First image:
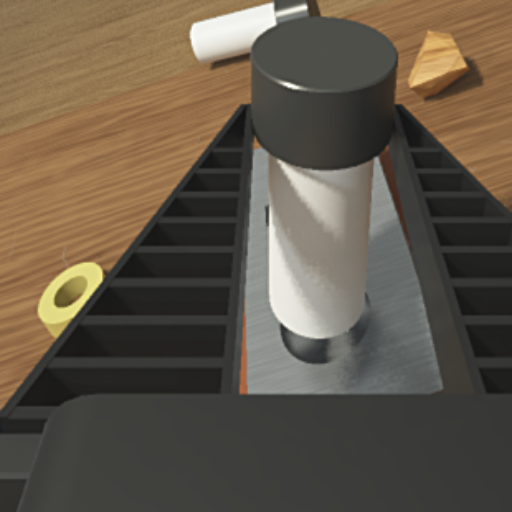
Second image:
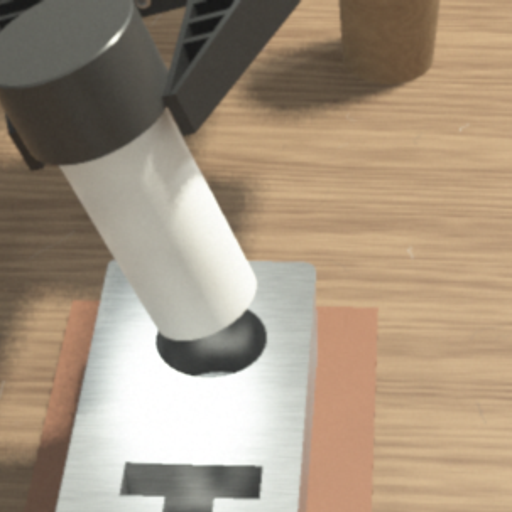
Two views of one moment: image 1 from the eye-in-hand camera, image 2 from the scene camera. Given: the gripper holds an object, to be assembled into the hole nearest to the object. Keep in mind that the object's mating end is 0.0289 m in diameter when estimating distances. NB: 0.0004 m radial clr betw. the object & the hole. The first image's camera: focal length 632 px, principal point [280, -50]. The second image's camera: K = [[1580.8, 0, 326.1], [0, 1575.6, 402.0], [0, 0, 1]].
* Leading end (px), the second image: [204, 300]
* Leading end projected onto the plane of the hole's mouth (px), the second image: [207, 333]
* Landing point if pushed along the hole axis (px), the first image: [329, 320]
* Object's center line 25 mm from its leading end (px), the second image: [165, 229]
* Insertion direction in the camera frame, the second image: [0.01, 0.69, 0.72]
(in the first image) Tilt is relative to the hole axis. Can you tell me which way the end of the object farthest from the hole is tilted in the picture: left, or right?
Right
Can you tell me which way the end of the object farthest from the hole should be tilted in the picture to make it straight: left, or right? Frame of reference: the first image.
Left
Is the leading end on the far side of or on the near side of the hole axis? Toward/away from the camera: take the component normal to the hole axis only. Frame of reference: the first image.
Near side
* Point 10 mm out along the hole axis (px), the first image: [314, 294]
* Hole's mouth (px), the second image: [211, 338]
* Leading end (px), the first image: [317, 294]
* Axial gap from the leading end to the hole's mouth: 12 mm
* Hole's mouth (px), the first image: [324, 316]
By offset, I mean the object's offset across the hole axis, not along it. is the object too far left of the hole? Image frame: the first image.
no
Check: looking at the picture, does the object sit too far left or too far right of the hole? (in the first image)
Too far right
